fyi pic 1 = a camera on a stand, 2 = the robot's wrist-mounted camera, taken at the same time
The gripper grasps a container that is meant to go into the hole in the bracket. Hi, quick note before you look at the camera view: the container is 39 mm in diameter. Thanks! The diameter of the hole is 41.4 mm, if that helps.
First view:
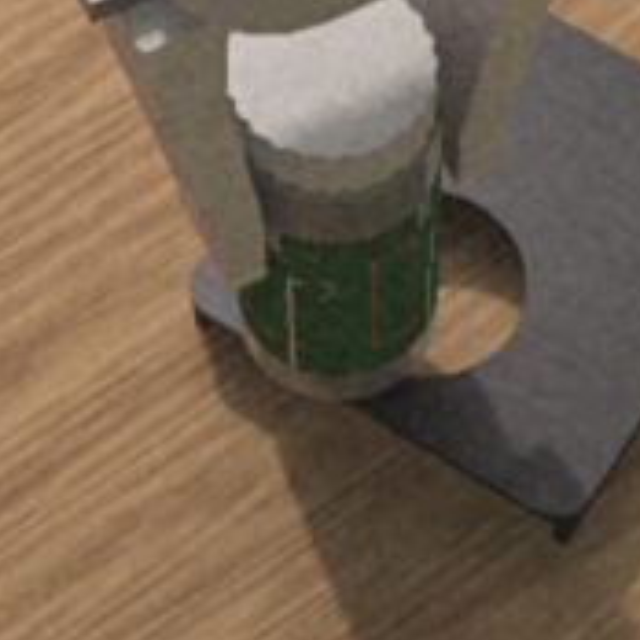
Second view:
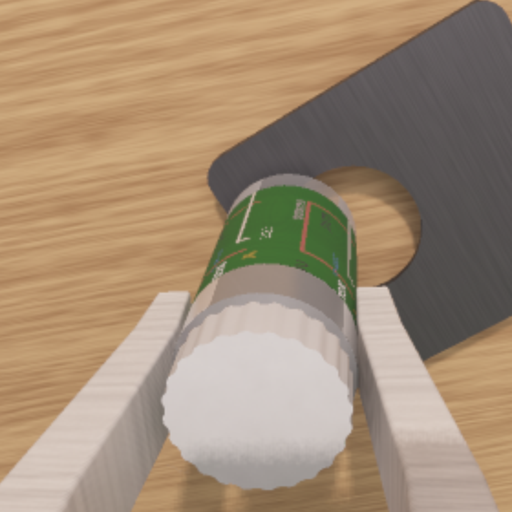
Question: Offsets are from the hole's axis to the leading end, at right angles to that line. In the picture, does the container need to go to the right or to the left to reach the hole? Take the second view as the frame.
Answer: It needs to go to the right.
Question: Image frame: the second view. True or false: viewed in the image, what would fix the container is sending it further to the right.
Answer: True
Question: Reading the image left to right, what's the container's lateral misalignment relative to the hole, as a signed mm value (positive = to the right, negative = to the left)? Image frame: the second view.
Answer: -18.5 mm
